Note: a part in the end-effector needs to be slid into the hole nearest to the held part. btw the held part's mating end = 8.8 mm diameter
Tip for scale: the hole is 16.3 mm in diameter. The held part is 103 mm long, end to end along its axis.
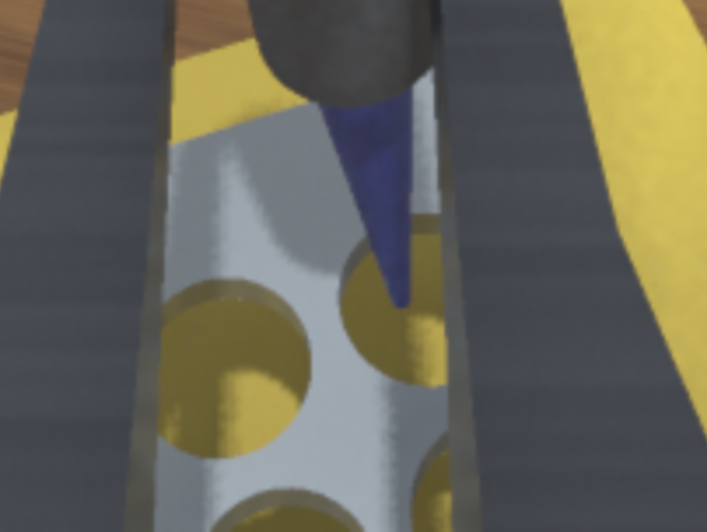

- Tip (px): [401, 299]
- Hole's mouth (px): [425, 296]
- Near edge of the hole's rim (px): [427, 386]
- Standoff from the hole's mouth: 8.7 mm
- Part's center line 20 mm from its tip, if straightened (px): [398, 188]
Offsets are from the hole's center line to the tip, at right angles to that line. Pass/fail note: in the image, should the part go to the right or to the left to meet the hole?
To the right
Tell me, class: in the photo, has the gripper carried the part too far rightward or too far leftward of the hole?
It has carried it too far leftward.
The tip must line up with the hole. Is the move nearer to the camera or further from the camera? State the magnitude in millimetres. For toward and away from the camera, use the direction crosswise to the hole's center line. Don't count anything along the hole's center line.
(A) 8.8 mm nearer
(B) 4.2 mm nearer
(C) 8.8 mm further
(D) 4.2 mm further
D
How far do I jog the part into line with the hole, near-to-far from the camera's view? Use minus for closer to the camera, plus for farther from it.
+4.2 mm
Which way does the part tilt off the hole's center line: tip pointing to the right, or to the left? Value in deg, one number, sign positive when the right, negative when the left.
4
